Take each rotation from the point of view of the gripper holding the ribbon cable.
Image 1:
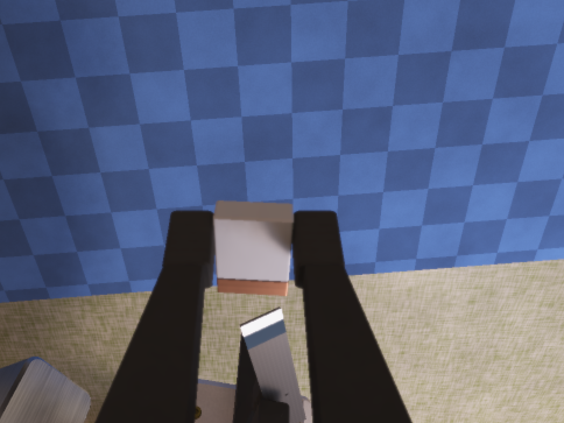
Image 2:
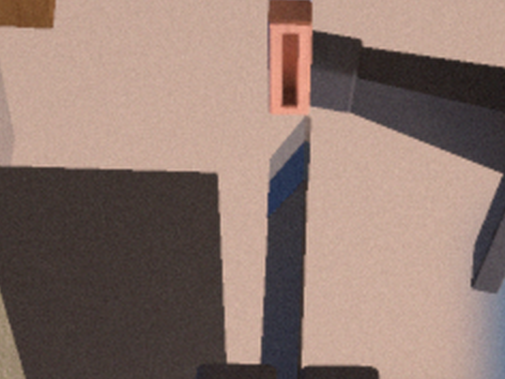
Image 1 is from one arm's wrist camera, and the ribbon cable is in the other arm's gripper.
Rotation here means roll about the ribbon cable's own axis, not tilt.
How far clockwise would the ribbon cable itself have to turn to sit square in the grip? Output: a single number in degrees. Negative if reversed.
-25
